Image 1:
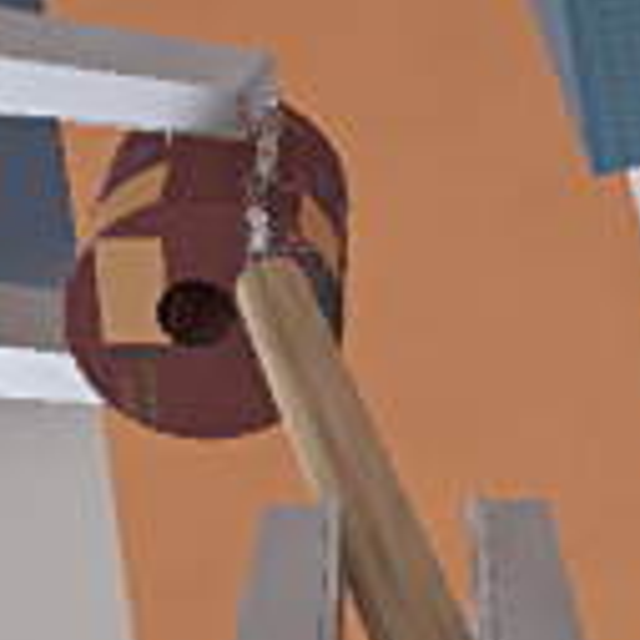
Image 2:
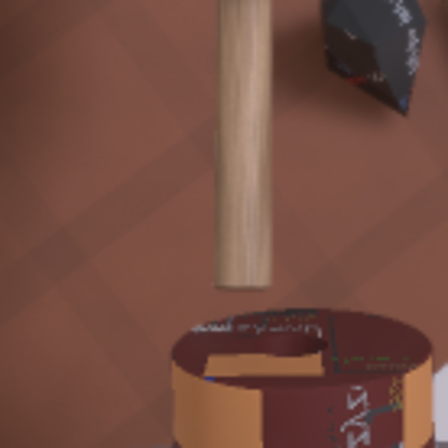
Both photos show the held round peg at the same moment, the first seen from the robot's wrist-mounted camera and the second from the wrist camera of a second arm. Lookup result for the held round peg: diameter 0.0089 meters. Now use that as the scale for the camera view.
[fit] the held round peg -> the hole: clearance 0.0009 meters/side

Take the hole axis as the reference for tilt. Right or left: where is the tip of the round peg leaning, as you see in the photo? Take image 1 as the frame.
left
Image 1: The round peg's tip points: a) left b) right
a
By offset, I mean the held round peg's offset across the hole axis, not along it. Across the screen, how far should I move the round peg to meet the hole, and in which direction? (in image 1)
9 mm to the left
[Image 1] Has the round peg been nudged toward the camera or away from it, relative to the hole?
Toward it
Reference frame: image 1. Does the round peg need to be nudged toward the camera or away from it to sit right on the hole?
Away from it
